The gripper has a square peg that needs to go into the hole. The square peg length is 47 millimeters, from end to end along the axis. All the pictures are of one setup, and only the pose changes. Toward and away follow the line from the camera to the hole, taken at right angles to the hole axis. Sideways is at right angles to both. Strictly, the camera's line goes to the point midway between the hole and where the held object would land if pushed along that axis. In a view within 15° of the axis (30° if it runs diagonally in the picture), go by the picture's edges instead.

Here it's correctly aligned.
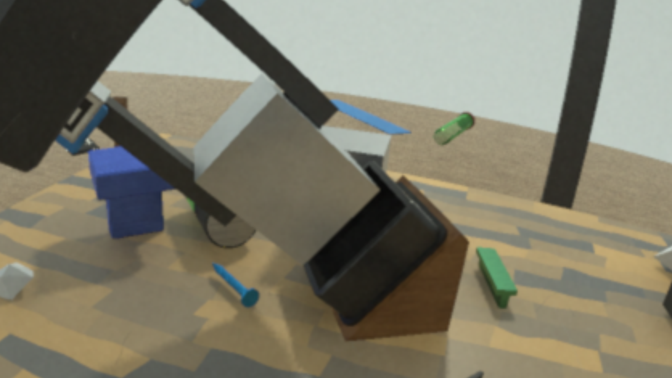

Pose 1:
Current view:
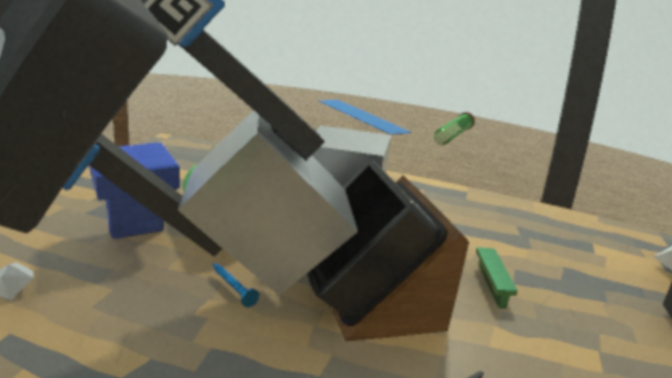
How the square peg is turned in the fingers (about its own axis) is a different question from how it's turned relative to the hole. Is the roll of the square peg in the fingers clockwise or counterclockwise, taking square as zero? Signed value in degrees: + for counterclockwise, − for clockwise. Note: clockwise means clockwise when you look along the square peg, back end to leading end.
-6
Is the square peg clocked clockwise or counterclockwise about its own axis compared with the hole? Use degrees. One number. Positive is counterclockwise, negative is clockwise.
-7
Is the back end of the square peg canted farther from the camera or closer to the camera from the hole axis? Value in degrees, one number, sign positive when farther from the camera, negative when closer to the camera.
4
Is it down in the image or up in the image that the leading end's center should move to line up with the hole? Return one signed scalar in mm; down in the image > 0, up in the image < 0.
-12.6

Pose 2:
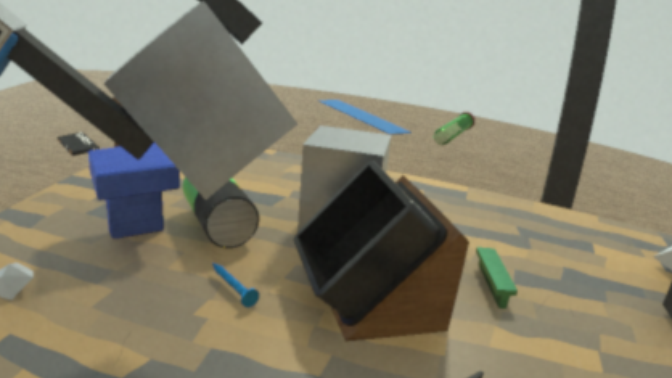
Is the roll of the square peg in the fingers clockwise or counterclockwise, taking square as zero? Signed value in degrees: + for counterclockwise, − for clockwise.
7
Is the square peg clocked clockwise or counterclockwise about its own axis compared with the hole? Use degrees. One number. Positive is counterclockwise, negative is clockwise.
7
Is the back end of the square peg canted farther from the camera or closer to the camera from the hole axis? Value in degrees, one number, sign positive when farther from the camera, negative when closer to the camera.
-1
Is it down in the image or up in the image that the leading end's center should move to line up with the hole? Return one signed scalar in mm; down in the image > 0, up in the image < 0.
-4.4

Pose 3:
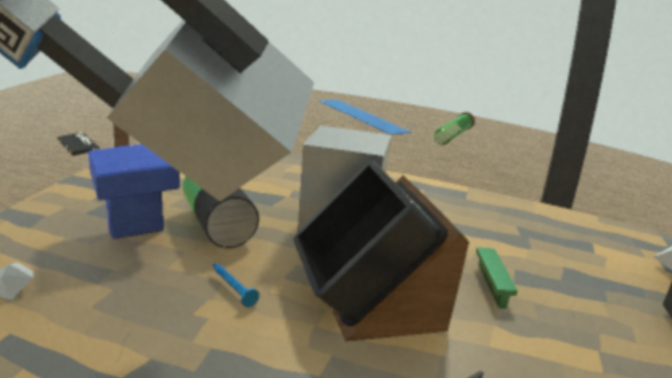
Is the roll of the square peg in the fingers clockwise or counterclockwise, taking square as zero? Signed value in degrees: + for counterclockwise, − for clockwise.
0
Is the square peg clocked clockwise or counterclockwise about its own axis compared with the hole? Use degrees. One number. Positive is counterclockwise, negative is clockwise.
-33
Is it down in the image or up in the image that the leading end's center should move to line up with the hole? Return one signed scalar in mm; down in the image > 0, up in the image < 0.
3.3

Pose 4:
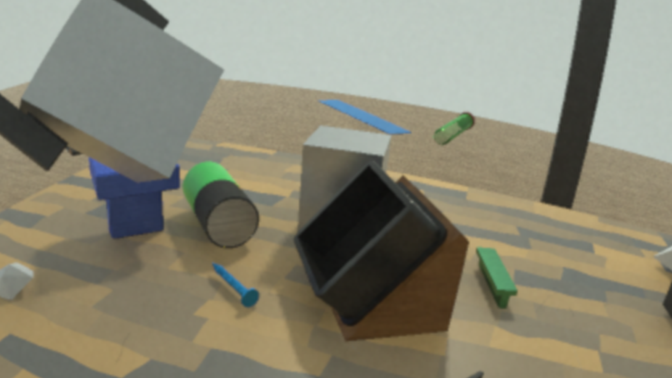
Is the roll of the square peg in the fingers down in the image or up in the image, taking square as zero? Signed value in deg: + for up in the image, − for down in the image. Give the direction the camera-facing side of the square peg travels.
0
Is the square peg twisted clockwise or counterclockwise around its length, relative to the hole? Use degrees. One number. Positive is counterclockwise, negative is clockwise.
30
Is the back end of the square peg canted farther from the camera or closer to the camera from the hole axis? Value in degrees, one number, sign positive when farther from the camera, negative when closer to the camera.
-5
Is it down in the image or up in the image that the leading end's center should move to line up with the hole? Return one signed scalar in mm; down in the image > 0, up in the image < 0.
-12.8

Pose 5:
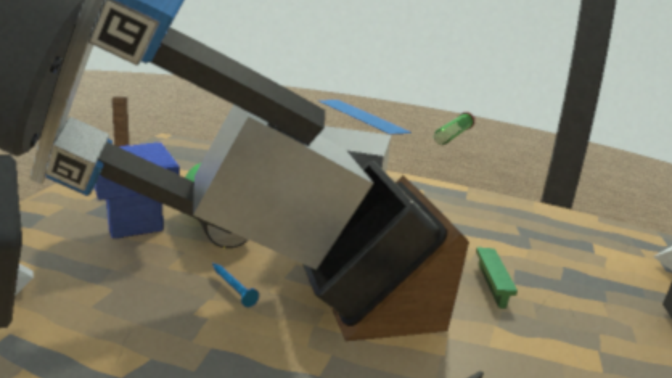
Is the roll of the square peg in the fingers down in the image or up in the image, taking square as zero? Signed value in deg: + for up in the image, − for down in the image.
28
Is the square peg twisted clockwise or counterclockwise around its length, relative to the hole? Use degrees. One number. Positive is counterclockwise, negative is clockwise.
0
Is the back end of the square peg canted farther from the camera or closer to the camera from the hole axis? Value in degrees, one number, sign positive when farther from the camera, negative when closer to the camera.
3
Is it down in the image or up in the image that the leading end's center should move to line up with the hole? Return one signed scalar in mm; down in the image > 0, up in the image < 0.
1.1
